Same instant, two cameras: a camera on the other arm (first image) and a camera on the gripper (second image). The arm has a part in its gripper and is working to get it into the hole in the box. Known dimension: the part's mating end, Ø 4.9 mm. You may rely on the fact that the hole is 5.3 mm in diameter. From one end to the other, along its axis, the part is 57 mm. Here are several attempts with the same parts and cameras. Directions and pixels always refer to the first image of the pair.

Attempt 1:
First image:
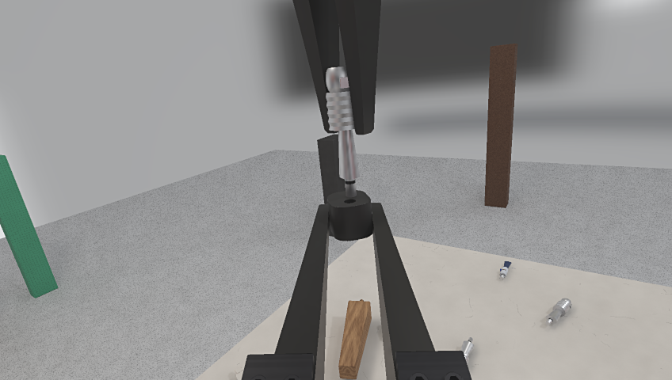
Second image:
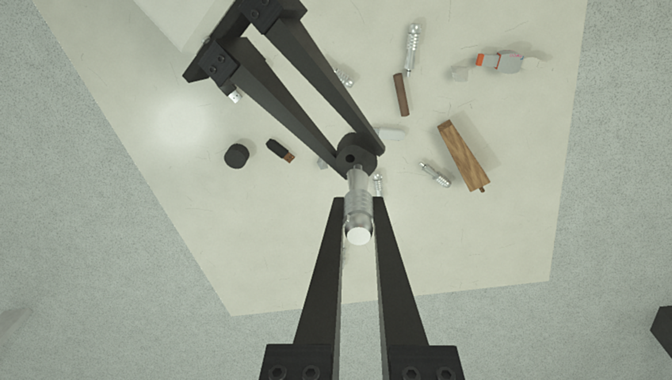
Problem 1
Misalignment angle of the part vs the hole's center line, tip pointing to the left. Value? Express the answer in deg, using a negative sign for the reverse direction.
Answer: 0
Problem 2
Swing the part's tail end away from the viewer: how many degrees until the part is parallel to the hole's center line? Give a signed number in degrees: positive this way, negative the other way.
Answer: 0
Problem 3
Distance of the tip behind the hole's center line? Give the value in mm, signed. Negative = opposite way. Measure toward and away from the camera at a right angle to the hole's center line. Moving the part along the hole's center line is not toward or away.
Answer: 6.9

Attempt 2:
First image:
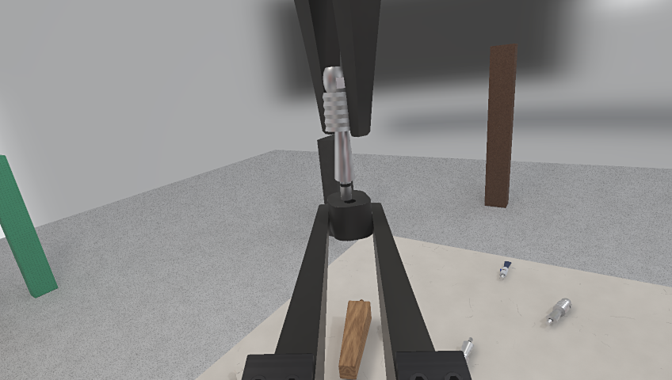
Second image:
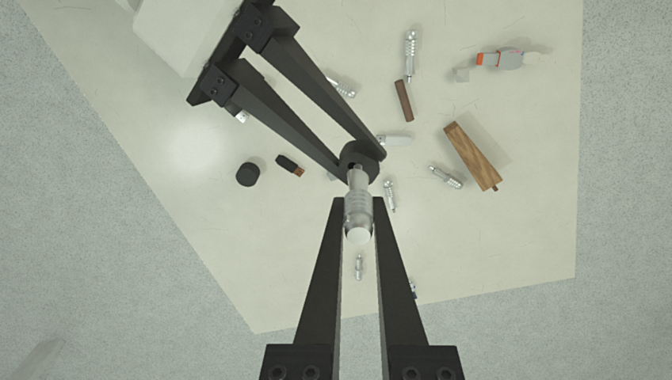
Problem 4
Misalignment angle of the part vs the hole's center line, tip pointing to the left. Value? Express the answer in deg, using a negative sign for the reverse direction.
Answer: 2
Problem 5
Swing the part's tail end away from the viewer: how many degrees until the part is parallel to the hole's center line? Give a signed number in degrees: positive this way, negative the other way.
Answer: -1
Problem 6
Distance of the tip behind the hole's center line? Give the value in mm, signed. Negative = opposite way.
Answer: 2.8
